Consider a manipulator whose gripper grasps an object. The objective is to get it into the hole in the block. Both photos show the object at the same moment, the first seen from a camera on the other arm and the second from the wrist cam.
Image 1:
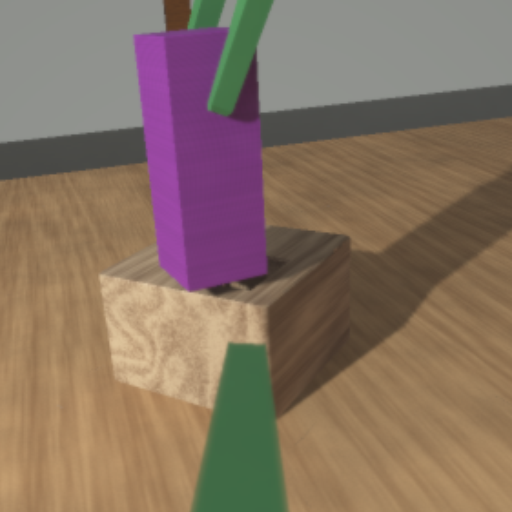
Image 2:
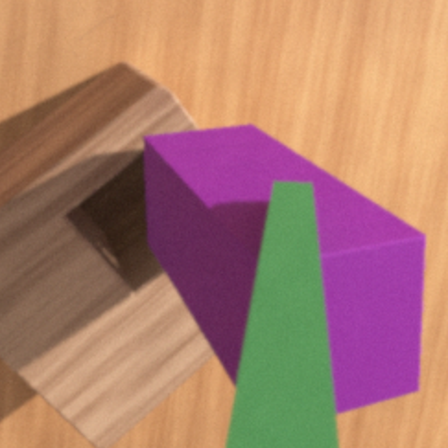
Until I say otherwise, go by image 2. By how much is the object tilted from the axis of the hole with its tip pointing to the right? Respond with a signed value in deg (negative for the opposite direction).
0
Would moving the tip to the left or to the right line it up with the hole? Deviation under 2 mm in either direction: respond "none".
left
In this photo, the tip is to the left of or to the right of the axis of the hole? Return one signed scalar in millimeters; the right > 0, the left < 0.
+14.6
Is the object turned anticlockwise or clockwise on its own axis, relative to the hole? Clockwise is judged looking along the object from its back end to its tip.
clockwise
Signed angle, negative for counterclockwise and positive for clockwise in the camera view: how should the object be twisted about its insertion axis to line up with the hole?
-34°
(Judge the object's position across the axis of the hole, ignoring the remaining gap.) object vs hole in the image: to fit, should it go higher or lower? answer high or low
low
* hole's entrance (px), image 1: (234, 268)
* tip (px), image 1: (211, 270)
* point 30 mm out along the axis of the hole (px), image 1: (230, 198)
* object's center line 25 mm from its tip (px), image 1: (206, 208)
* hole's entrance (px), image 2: (146, 219)
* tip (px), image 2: (200, 182)
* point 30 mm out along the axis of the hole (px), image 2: (173, 259)
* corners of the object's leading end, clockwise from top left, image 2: (142, 135), (251, 123), (252, 226), (147, 243)
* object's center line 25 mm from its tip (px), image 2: (229, 212)
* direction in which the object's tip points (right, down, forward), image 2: [-0.38, -0.19, 0.90]
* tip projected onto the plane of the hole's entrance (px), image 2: (193, 176)
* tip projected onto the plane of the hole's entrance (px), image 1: (212, 285)
